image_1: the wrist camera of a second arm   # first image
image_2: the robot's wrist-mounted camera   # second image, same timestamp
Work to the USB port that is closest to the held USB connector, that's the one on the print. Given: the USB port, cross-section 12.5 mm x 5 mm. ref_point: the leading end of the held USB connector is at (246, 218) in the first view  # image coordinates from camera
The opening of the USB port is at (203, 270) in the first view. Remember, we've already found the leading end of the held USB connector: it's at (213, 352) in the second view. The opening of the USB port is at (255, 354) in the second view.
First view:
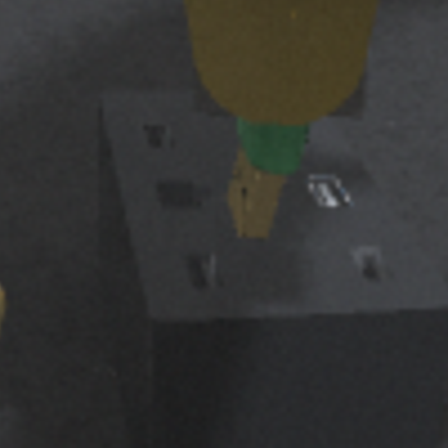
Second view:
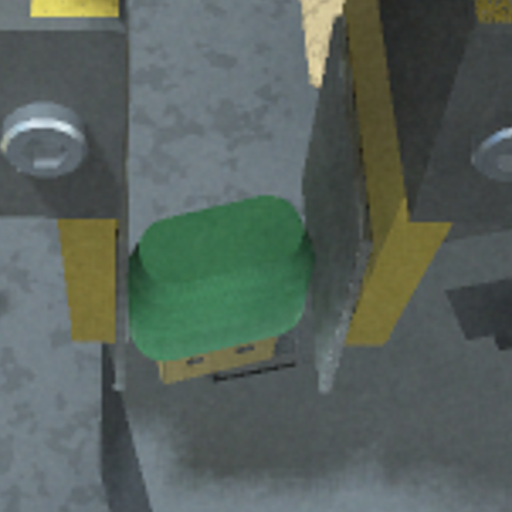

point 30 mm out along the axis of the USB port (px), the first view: (210, 92)
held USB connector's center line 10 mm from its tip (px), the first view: (262, 161)
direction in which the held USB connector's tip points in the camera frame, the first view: [-0.25, 0.87, 0.42]
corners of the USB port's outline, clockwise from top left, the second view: (198, 347), (299, 327), (312, 362), (209, 383)
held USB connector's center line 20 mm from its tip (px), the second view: (217, 284)
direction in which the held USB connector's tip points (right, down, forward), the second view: [0.05, 0.34, 0.94]
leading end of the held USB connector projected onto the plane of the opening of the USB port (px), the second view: (204, 405)
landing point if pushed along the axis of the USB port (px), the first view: (242, 290)

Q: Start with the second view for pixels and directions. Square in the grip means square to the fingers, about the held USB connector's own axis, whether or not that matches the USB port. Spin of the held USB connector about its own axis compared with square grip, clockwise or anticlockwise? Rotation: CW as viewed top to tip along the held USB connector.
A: anticlockwise

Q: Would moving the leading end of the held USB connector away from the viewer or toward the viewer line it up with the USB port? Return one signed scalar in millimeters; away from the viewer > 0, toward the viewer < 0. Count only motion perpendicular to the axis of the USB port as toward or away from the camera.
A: 7.8

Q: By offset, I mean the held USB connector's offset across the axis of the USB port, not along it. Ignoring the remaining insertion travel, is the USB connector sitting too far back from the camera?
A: No.

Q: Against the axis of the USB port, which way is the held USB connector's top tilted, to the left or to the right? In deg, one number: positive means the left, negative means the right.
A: 1

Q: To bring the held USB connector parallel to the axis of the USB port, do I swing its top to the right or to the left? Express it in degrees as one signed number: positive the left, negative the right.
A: -1

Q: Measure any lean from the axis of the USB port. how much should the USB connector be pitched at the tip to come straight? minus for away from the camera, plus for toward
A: +12°

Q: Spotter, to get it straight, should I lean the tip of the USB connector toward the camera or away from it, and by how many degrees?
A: Toward the camera, 12°

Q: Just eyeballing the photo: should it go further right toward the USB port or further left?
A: It should go further right.

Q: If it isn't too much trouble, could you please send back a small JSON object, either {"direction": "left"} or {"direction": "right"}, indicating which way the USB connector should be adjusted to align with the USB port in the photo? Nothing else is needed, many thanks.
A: {"direction": "right"}
